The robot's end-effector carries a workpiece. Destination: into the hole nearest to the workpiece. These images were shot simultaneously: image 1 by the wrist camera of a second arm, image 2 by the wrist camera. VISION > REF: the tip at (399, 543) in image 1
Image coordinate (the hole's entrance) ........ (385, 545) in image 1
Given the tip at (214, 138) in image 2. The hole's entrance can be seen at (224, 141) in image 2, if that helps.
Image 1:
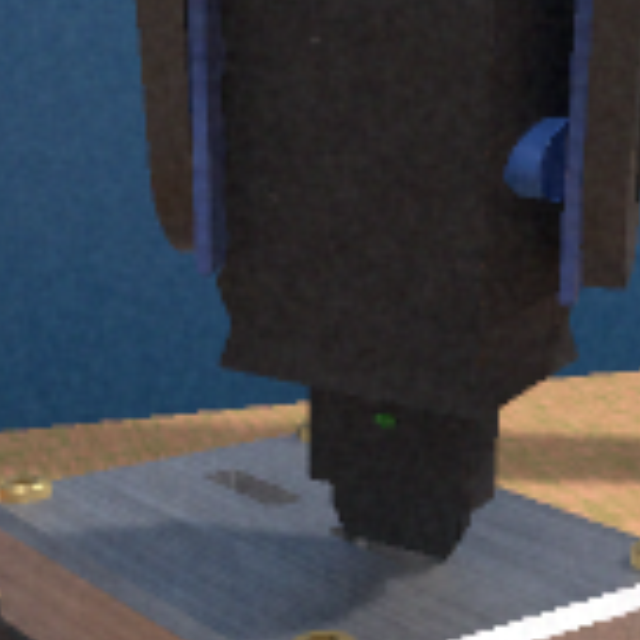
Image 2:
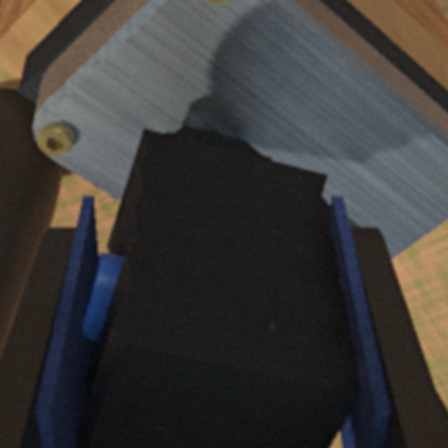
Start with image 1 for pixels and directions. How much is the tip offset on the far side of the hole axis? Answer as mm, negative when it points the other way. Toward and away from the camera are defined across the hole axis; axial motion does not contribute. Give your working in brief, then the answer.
Image 1: tip at (399, 543), hole at (385, 545)
Image 2: tip at (214, 138), hole at (224, 141)
Let g be the gap along the axis, d the offset away from image 1's camera, and s the offset to the right in image 1
s ≈ 1.4 mm
In image 1 it looks 0.1 mm out along the axis: 0.95 g + 0.32 d = 0.1
In image 2 it looks -0.8 mm out along the axis: 0.63 g + 0.77 d + 0.08 s = -0.8
Solving: g = 0.7 mm, d = -1.8 mm
Answer: -1.8
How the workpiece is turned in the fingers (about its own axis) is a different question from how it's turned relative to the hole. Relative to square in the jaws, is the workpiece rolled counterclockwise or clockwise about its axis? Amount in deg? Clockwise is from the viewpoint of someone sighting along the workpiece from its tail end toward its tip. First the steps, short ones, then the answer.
Across its tip, its midline runs from (350, 531) to (449, 555)
Square in the fingers, that would run from (344, 537) to (455, 549)
So it's rolled about 17° clockwise
Answer: 17 degrees clockwise
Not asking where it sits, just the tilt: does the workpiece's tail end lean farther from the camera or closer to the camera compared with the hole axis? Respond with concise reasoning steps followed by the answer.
If it were straight, the workpiece would be seen about 71° from end-on
It's seen about 66° from end-on
Its tail end leans 71 - 66 = 5° closer to the camera, so its tip points farther from the camera
Answer: Closer
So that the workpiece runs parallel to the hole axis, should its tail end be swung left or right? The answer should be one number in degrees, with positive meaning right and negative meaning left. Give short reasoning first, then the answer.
Tip at (399, 543)
50 mm back along its center line: (410, 55)
If it were straight, that would be at (379, 51)
The difference has a component of 30.1 px right
At about 10.55 px/mm, that's 30.1 / 10.55 = 2.9 mm
Its tail end leans asin(2.9 / 50) = 3° that way, so its tip points left
Answer: -3
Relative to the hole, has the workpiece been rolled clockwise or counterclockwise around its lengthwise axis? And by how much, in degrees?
27 degrees counterclockwise
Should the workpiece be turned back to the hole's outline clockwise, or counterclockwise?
clockwise
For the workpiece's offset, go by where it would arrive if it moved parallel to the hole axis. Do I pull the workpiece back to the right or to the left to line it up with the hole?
left
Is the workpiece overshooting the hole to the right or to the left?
right
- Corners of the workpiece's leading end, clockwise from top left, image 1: (345, 535), (355, 528), (454, 551), (445, 559)
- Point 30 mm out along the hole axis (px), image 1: (373, 264)
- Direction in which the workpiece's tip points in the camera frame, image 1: [-0.05, 0.91, 0.40]
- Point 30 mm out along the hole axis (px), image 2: (241, 269)
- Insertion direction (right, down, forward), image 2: [-0.08, -0.51, 0.86]
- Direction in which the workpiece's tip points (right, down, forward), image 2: [0.00, -0.45, 0.89]
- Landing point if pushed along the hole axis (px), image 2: (214, 135)
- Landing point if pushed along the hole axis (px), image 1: (399, 550)
